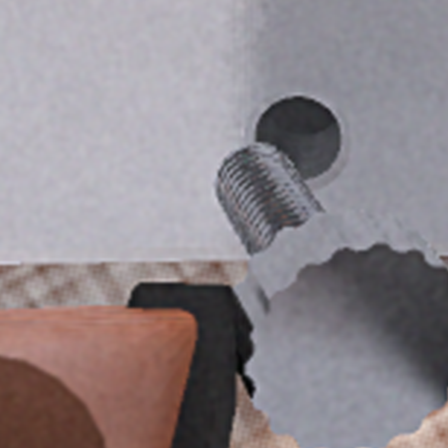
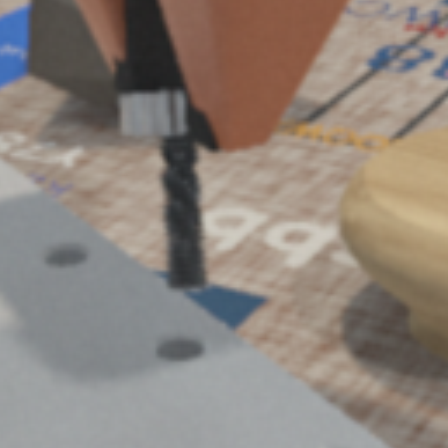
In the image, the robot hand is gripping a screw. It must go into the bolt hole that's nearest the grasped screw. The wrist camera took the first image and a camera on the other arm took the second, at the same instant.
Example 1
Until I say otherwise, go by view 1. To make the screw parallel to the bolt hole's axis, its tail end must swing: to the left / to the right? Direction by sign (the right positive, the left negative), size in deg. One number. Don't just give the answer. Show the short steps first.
Tip at (252, 179)
20 mm back along its center line: (333, 306)
If it were straight, that would be at (233, 269)
The difference has a component of 105.6 px to the right
At about 15.96 px/mm, that's 105.6 / 15.96 = 6.6 mm
Its tail end leans asin(6.6 / 20) = 19° that way, so its tip points to the left
=> -19
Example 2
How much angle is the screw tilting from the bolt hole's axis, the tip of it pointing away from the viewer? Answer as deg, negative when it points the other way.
-5
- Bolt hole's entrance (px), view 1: (297, 141)
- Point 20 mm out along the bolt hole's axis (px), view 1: (285, 219)
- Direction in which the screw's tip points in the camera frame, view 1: [-0.31, -0.31, 0.90]
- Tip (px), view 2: (188, 288)
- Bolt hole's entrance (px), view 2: (180, 346)
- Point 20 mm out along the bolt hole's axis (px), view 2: (175, 215)
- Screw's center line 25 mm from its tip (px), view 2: (175, 98)
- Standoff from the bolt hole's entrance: 10.4 mm
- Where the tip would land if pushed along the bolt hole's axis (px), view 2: (190, 354)
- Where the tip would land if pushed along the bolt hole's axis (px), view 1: (260, 141)
